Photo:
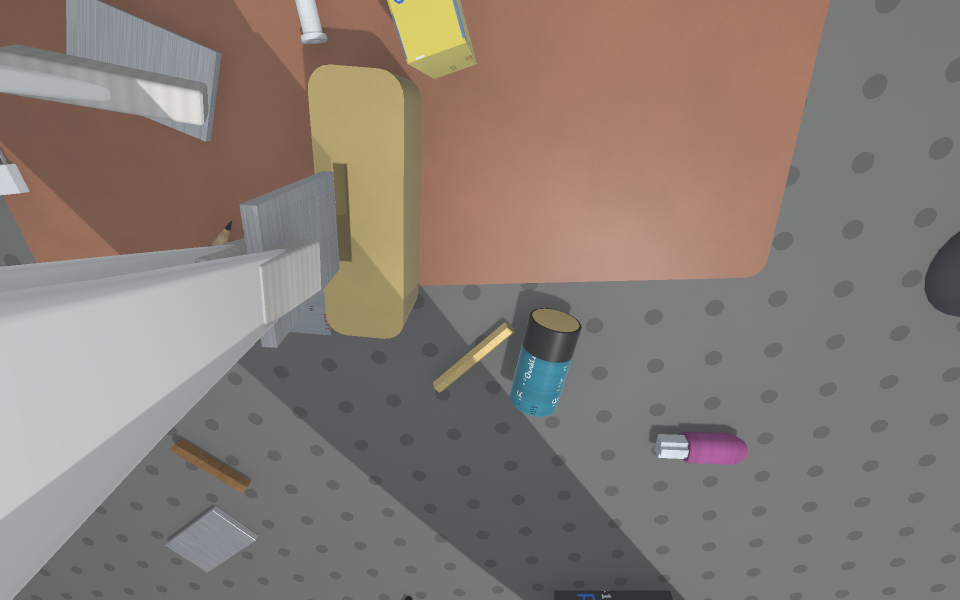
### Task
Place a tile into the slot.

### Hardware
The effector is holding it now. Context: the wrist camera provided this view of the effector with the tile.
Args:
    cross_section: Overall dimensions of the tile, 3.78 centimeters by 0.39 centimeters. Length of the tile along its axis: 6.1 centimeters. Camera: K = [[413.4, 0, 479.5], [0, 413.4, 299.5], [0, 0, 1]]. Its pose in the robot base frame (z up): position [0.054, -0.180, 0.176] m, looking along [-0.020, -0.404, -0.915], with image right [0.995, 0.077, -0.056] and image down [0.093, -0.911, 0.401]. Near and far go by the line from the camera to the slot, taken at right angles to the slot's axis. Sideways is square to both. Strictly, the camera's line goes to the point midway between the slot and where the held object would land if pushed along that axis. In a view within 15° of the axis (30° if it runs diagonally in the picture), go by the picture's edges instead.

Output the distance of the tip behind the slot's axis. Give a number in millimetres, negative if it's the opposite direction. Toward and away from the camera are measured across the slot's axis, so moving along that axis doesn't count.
1.4
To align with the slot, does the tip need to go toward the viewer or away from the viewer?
Toward
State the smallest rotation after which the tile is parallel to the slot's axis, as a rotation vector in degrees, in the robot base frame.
[0, -5, 0]
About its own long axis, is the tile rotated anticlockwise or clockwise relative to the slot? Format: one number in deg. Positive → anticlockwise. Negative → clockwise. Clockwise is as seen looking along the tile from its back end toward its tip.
0
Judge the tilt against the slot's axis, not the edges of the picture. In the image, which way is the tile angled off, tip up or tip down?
Tip up
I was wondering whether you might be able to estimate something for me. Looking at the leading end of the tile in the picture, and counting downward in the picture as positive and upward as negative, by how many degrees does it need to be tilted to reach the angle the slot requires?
+3°
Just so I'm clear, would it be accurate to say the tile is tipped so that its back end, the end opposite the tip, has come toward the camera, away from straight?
Yes
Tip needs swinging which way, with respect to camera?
Toward the camera.
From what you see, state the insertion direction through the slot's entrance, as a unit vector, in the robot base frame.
[0.00, 0.00, -1.00]
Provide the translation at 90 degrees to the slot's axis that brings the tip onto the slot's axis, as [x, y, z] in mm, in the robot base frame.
[1.0, 1.1, 0.0]
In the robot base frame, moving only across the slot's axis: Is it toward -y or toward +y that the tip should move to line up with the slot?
+y
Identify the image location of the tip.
x=331, y=222
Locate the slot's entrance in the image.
x=342, y=215
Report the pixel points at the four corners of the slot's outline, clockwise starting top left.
x=332, y=163, x=346, y=164, x=351, y=262, x=338, y=260
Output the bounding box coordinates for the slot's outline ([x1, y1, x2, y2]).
[332, 163, 351, 262]
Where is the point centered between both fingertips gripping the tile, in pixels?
x=288, y=262
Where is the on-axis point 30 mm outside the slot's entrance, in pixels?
x=309, y=234
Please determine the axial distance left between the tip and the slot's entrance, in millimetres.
8.8
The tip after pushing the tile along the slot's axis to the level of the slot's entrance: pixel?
x=339, y=217
